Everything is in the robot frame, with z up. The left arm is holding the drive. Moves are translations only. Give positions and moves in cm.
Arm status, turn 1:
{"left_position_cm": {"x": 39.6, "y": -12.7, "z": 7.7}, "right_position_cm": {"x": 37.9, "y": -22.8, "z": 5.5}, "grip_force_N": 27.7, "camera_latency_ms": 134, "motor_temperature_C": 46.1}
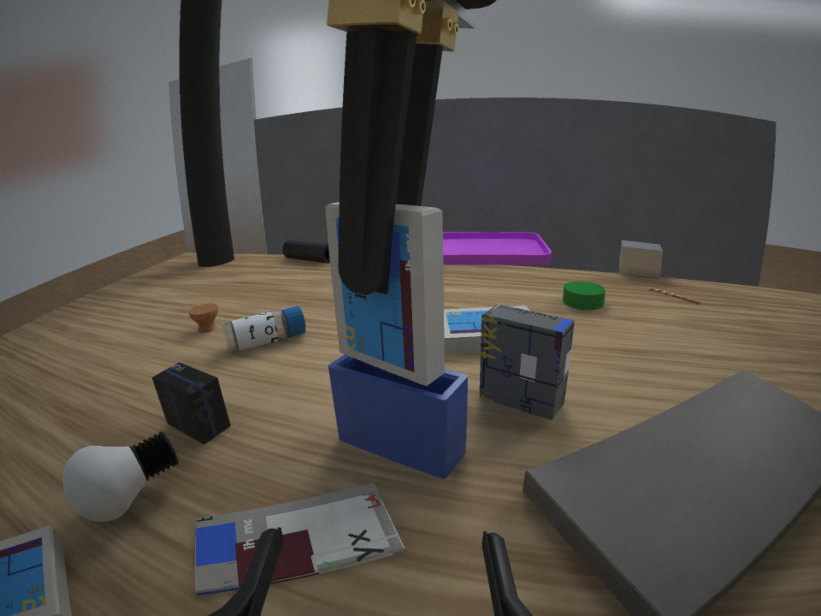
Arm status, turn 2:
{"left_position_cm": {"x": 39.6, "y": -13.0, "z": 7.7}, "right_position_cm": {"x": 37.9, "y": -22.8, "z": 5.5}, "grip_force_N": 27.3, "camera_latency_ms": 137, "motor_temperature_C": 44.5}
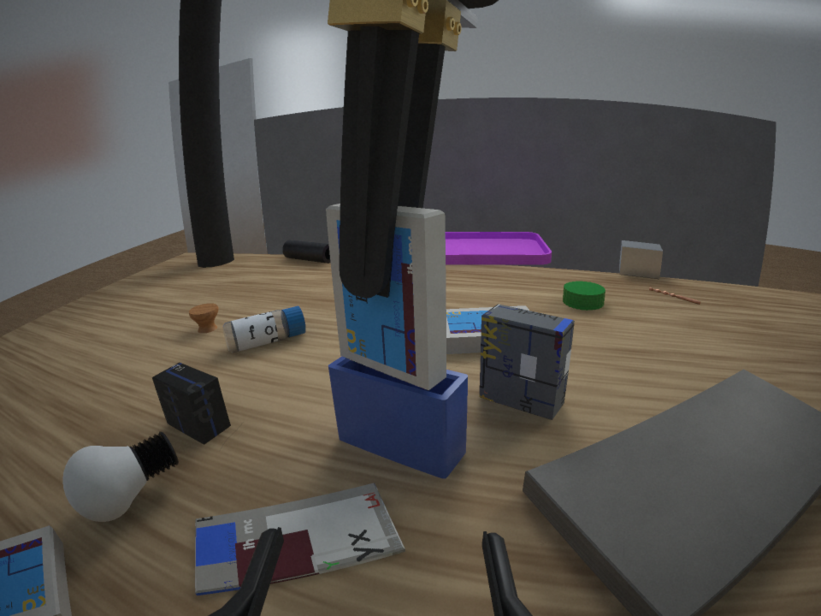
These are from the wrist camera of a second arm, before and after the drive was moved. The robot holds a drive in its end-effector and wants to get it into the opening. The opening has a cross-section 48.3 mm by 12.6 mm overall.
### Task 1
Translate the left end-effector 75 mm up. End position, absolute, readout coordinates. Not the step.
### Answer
{"x": 39.6, "y": -13.0, "z": 15.2}
